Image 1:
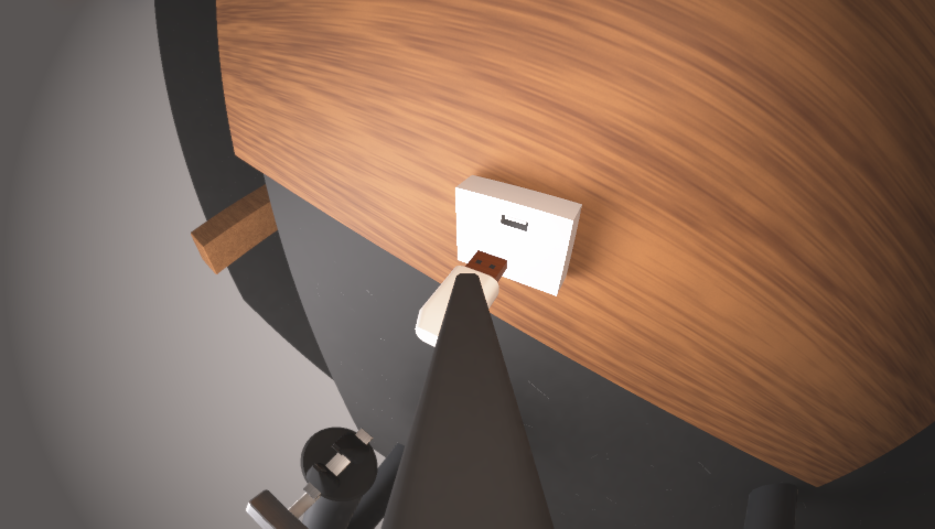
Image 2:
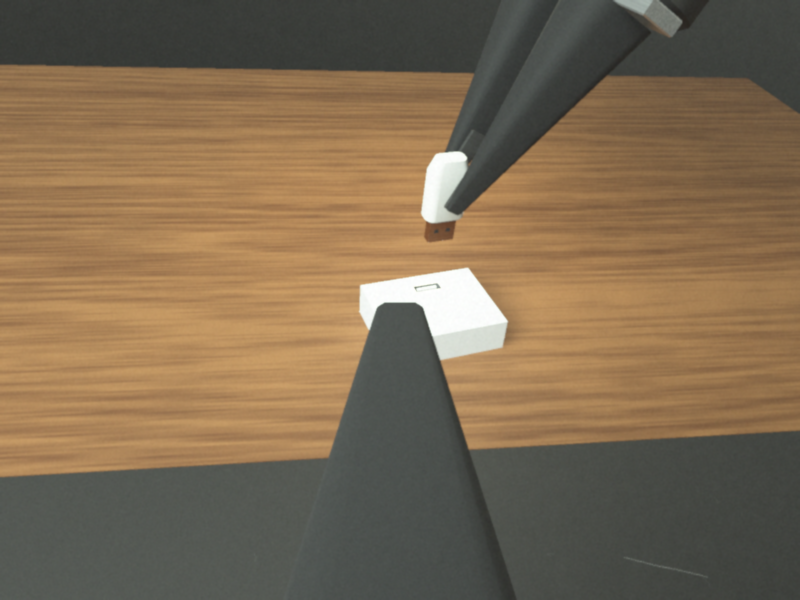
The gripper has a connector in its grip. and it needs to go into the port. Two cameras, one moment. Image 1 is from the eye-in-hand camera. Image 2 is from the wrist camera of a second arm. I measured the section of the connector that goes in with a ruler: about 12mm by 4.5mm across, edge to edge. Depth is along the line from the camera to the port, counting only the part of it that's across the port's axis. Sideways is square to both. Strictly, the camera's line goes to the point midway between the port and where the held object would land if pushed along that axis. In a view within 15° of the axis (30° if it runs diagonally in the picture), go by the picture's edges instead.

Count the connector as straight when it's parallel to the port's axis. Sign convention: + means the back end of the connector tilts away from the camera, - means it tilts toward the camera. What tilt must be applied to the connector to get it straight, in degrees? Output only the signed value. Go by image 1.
-4
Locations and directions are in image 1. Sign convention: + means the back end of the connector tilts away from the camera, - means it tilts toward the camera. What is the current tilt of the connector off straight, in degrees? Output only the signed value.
+4
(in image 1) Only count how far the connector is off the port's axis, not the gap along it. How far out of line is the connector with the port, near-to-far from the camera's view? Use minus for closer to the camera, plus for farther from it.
-1 mm
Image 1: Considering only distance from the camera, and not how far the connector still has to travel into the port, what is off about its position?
It is too close to the camera
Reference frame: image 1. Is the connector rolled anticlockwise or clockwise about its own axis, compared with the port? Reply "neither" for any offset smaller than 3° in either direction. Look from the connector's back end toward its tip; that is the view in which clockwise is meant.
neither
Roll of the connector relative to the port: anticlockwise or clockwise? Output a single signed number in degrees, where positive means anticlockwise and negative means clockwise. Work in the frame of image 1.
0
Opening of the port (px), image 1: (514, 222)
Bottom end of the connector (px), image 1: (492, 258)
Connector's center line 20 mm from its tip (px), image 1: (465, 296)
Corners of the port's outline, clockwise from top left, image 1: (501, 213), (528, 222), (527, 231), (500, 223)
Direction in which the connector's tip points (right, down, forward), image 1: [0.49, -0.62, 0.61]
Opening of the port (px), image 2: (427, 287)
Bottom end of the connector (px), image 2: (438, 238)
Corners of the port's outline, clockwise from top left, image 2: (412, 286), (437, 282), (442, 288), (416, 292)
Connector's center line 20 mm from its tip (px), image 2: (444, 199)
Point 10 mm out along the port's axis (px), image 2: (429, 269)
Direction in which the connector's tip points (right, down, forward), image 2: [-0.09, 0.75, 0.66]
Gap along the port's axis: 0.026 m
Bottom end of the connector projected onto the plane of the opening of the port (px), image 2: (433, 286)
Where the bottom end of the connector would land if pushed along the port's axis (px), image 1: (520, 224)
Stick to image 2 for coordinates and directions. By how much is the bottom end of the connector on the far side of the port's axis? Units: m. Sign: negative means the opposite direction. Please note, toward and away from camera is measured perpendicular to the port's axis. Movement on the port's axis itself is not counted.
0.001
